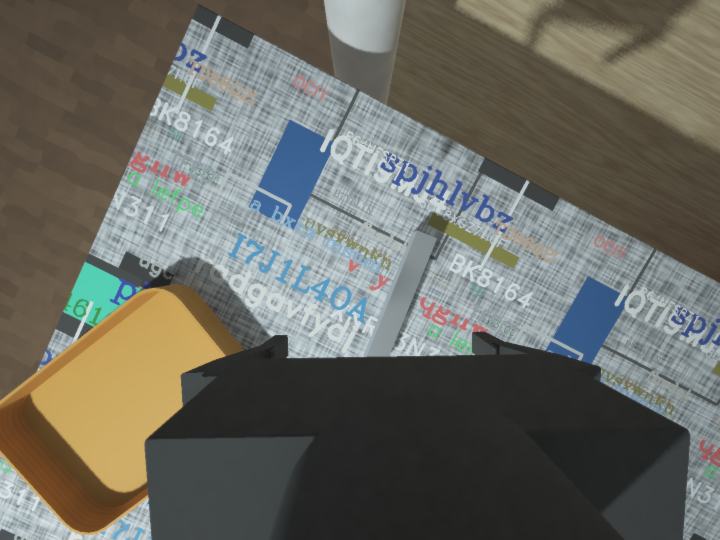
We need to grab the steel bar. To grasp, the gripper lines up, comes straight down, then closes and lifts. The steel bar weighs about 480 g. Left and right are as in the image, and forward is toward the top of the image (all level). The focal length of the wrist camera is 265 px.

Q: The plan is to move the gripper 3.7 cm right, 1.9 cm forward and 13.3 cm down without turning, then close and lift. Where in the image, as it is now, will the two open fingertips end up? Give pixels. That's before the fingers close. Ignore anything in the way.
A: [359, 281] and [454, 279]

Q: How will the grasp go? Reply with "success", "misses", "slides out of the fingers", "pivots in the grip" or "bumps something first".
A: pivots in the grip

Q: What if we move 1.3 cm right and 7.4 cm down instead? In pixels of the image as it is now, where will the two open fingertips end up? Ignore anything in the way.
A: [328, 312] and [448, 310]

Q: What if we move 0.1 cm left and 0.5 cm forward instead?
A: [286, 336] and [470, 333]

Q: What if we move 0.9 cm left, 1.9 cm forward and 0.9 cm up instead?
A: [263, 313] and [461, 310]
